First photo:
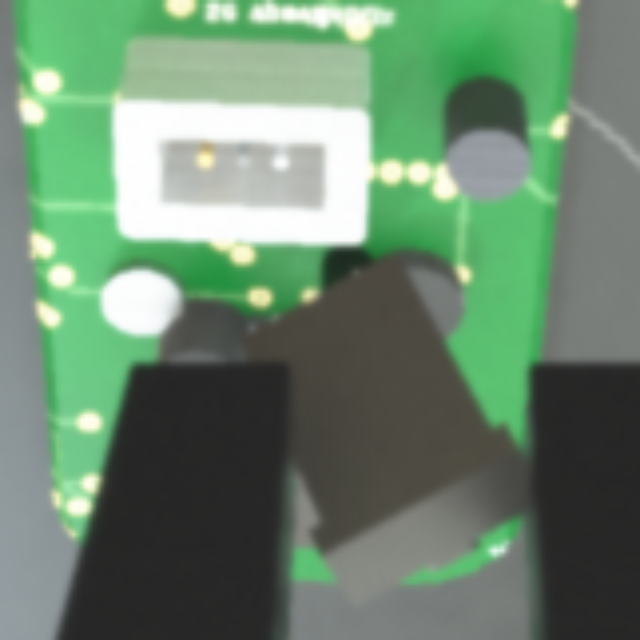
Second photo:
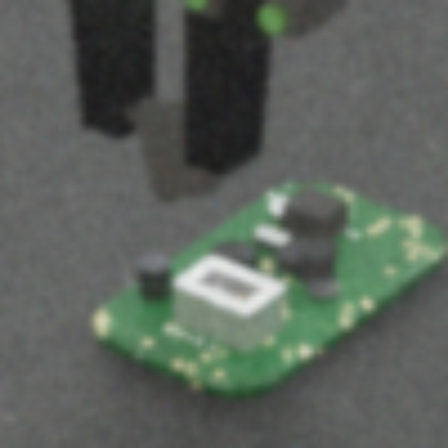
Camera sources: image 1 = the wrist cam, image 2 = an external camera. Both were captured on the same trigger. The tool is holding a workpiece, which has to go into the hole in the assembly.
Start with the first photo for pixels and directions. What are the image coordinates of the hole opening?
(242, 174)

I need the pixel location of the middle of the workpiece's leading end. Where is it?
(330, 315)

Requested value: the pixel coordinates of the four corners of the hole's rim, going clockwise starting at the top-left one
(155, 136), (328, 142), (326, 212), (157, 206)

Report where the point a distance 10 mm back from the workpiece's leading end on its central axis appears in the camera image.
(389, 434)

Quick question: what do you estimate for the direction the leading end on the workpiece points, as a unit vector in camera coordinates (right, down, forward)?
[-0.36, -0.63, 0.69]

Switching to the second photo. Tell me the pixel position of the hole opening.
(229, 284)

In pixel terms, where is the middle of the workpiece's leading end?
(190, 195)

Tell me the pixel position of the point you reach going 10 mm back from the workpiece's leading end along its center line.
(174, 139)

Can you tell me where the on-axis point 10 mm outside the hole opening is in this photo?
(228, 235)

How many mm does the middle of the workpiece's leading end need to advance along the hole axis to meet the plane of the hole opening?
17 mm

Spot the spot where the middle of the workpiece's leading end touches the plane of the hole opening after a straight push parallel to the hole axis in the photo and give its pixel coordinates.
(192, 279)

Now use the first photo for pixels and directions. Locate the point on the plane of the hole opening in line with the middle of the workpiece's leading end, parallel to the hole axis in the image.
(337, 148)

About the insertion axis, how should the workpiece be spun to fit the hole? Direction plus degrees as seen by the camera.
CW 24°

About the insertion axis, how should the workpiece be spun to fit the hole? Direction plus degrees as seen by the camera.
CW 24°

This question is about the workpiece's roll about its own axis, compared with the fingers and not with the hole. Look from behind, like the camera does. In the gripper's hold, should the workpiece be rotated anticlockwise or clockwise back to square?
It should be rotated clockwise by 20 degrees.

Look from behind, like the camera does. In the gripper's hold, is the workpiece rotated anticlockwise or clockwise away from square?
It's rotated anticlockwise by 20 degrees.

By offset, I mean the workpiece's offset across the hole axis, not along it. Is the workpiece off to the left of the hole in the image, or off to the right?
It's off to the right.

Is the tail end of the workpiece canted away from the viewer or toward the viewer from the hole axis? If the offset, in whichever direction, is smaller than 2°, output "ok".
Away

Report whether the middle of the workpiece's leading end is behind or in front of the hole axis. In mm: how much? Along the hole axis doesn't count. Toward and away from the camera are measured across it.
In front, 3 mm

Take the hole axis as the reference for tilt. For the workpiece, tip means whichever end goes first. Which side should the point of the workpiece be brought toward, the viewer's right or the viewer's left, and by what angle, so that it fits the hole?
The viewer's right, 21°

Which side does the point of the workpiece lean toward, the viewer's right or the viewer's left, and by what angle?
The viewer's left, 21°

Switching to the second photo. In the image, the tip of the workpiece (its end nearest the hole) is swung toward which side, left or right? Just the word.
right

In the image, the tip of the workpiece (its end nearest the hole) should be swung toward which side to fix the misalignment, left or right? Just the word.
left

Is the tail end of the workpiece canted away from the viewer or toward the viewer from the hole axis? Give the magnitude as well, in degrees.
Away, 17°
